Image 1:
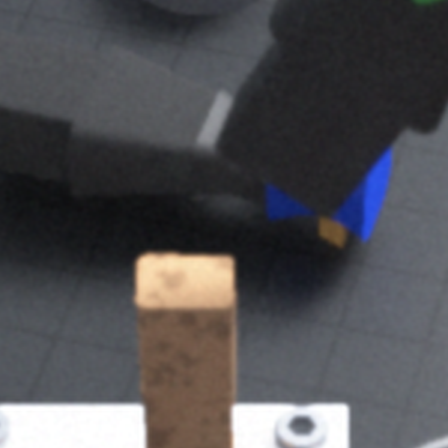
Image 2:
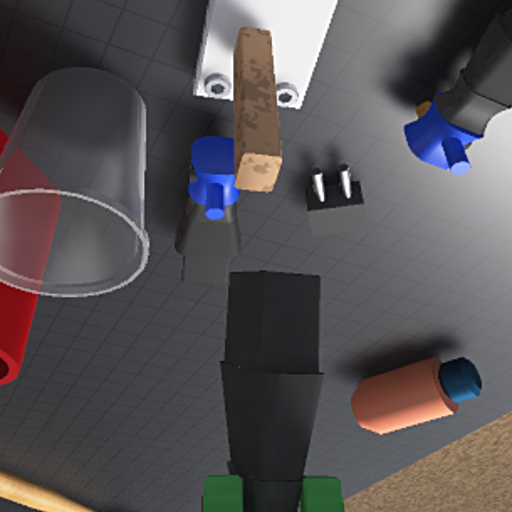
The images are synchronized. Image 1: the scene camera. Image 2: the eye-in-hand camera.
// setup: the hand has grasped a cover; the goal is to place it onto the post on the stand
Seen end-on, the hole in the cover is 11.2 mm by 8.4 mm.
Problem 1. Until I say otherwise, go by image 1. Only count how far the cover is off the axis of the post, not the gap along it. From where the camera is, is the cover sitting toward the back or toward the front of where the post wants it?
back
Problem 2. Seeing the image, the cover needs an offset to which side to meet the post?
The left
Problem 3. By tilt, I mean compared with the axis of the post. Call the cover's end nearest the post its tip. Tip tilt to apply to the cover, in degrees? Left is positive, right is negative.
-29.4°
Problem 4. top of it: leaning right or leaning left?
right
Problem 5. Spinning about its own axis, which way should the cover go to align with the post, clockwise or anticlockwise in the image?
It should go anticlockwise.
